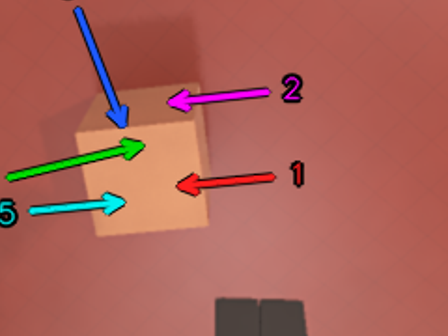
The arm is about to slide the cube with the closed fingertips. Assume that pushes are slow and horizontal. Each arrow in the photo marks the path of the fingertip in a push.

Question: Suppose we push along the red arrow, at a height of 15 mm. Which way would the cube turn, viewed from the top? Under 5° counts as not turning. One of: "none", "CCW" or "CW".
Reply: CW
